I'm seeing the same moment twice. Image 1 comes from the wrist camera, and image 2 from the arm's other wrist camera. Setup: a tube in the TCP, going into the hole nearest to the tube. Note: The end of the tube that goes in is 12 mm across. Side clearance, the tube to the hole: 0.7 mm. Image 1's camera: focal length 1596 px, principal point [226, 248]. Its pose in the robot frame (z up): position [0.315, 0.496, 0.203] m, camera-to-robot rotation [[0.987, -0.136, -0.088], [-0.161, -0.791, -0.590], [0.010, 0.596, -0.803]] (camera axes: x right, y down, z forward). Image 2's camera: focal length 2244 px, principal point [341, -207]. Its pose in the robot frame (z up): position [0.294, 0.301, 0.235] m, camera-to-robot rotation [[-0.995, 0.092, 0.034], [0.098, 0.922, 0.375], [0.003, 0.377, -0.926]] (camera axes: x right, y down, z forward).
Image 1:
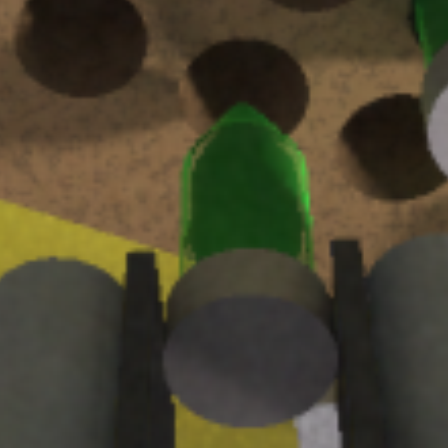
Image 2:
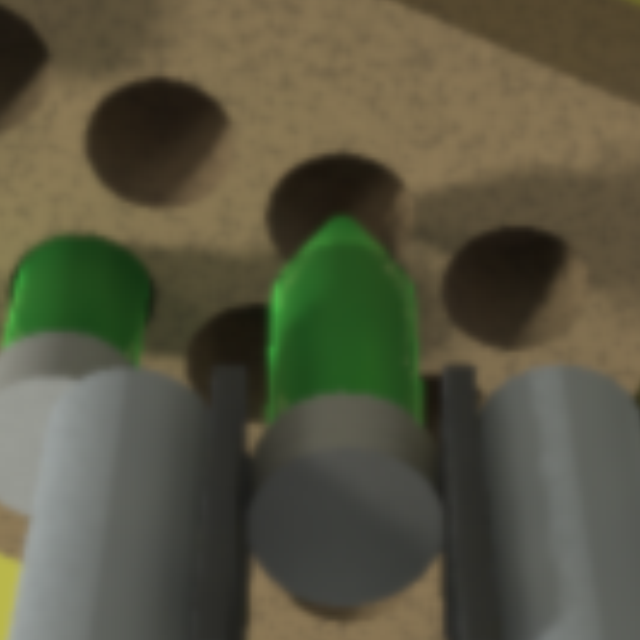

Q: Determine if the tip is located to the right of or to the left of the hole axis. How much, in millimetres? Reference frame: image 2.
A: 0.3 mm right

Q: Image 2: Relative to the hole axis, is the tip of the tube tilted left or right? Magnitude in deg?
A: 0 deg
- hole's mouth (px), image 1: [243, 96]
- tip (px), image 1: [242, 116]
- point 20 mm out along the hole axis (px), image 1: [247, 208]
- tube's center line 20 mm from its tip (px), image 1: [246, 232]
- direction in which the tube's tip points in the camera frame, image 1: [-0.01, -0.59, 0.80]
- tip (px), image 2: [343, 231]
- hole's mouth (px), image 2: [340, 217]
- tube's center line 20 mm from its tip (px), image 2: [344, 371]
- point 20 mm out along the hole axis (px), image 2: [340, 353]
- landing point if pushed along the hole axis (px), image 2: [343, 212]
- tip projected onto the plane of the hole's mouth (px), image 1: [241, 100]
